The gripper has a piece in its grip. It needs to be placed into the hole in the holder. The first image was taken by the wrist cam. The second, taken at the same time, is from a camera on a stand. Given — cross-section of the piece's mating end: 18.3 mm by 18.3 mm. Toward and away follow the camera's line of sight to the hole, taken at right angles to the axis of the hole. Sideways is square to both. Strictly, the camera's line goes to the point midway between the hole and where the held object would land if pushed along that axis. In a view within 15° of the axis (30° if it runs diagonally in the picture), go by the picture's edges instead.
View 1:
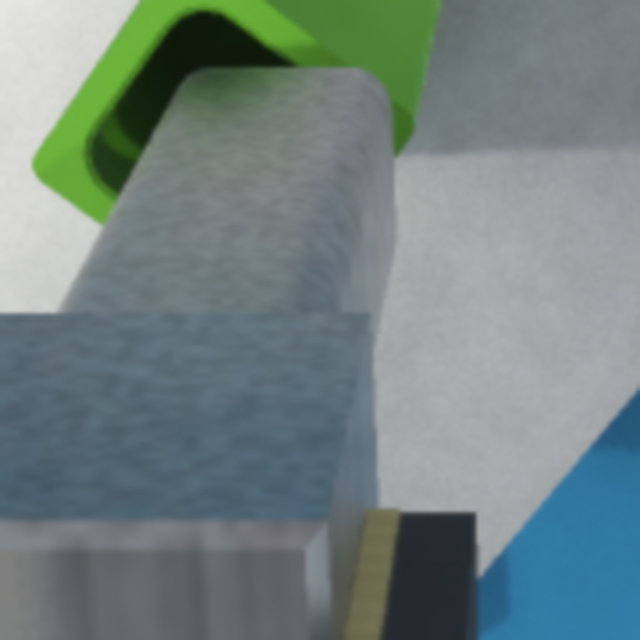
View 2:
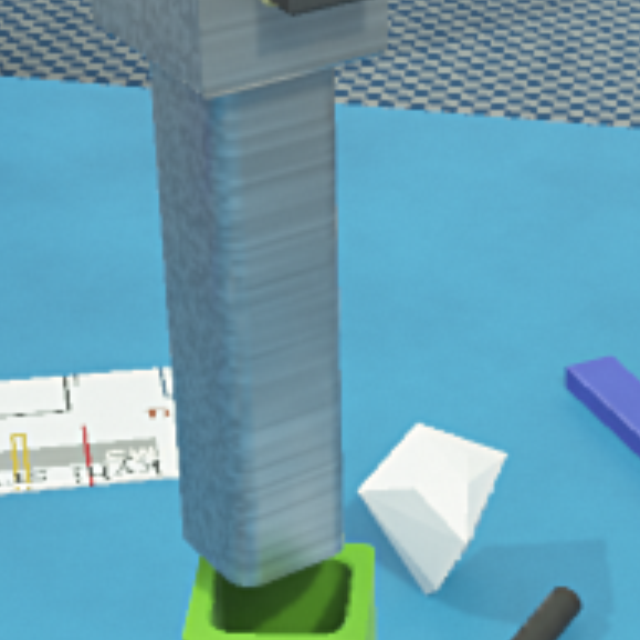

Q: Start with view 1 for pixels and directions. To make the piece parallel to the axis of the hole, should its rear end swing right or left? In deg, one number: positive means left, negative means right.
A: 0

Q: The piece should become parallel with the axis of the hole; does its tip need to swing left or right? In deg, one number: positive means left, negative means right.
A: 0

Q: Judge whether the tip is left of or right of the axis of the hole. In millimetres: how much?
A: Right, 5.9 mm

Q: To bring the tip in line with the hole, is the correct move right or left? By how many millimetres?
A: Left, 5.9 mm

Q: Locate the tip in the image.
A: (286, 174)

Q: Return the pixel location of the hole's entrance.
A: (222, 146)

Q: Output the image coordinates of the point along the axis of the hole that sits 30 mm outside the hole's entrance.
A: (175, 250)

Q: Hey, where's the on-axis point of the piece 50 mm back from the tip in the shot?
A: (214, 376)

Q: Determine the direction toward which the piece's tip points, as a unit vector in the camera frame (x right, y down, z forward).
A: [0.00, -0.45, 0.89]

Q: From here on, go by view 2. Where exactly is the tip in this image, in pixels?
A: (263, 538)

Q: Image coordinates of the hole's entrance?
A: (281, 591)

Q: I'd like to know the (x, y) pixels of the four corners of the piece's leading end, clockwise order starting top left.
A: (172, 529), (283, 488), (354, 548), (242, 592)

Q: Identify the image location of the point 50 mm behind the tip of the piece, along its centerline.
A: (248, 219)

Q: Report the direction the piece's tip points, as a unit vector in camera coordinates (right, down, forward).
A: [-0.07, 0.81, 0.58]

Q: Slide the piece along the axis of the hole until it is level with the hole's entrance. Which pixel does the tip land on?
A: (264, 569)

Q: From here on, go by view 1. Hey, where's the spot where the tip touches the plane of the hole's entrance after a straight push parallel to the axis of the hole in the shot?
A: (292, 158)

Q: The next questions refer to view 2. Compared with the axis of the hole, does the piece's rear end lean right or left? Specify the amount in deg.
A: 0°

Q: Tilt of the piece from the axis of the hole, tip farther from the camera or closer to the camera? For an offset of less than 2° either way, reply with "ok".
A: ok
